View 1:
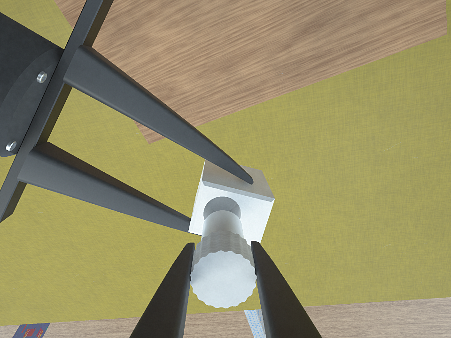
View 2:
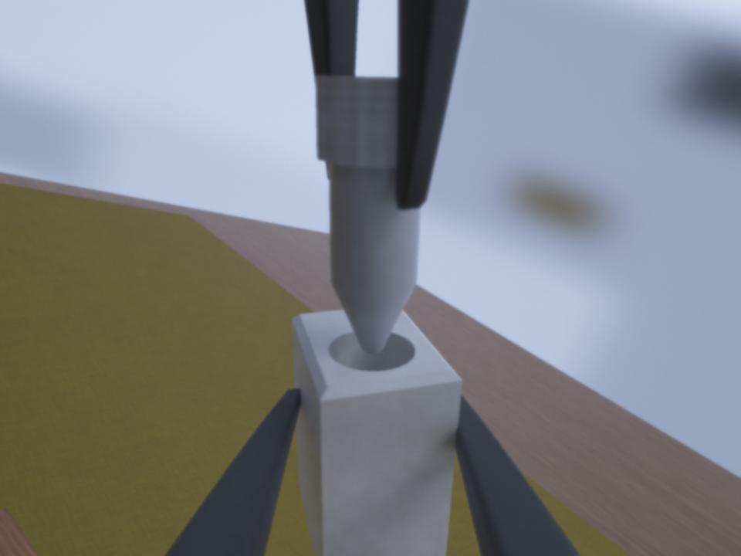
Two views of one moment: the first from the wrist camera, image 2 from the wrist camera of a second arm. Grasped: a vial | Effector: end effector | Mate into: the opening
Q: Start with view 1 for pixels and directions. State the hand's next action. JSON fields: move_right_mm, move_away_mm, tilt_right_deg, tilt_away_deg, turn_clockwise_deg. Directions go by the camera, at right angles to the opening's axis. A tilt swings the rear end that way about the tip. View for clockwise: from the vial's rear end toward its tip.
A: {"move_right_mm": 0.0, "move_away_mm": 0.0, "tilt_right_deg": 0, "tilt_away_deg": 0, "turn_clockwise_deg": 0}
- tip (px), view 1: [222, 214]
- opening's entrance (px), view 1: [222, 214]
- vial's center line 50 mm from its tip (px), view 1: [223, 271]
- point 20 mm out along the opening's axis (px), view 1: [222, 232]
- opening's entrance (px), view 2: [372, 349]
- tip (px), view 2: [372, 348]
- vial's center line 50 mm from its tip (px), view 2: [377, 106]
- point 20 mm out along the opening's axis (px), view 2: [373, 261]
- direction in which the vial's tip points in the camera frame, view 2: [-0.02, 0.93, 0.35]
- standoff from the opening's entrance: 0.2 mm
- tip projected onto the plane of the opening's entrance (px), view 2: [372, 349]
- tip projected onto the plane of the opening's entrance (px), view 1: [222, 214]
